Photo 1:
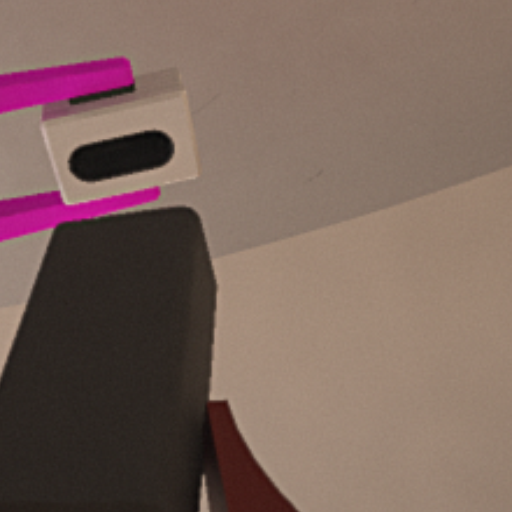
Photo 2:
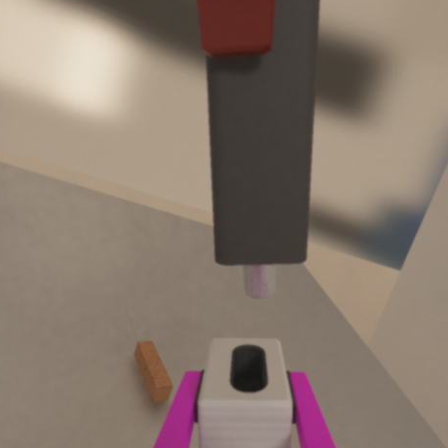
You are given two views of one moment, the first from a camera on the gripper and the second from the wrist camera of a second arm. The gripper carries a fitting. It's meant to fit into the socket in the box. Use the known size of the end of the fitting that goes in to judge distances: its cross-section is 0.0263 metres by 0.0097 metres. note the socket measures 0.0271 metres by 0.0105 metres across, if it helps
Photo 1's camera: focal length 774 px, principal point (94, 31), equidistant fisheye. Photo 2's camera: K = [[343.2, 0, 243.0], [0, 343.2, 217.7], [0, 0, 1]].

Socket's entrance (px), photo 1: (121, 156)
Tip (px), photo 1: (142, 226)
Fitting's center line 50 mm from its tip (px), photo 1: (110, 384)
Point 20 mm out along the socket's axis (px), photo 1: (125, 197)
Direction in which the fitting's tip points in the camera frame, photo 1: [0.17, -0.38, 0.91]
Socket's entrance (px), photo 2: (248, 365)
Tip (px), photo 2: (257, 278)
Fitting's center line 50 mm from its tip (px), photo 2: (257, 122)
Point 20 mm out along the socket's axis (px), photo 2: (249, 308)
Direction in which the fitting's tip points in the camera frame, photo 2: [0.01, 0.95, 0.32]
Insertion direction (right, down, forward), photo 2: [-0.01, 0.99, 0.14]
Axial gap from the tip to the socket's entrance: 29.3 mm
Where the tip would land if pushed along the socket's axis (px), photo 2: (256, 361)
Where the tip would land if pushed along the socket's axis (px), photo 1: (134, 163)
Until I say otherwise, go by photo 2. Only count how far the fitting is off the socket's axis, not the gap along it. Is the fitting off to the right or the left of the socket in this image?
The right
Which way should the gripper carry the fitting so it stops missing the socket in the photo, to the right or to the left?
It should carry it to the left.
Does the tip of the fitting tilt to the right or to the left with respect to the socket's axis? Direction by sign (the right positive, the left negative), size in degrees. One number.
+0.7
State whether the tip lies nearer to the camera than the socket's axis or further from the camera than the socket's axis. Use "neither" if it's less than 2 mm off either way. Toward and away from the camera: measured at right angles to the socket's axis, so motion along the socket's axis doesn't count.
Further
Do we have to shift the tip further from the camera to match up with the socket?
No
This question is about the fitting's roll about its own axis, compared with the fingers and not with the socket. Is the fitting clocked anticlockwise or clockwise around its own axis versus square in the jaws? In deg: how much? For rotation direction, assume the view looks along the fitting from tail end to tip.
Anticlockwise, 15.0 degrees
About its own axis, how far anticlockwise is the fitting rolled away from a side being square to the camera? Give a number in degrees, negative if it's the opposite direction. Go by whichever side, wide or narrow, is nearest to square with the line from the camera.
+4.0
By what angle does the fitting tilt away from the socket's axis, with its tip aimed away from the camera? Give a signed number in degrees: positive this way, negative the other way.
+11.1
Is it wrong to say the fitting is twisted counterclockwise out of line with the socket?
No
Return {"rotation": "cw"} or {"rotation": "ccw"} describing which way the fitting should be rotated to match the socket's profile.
{"rotation": "cw"}
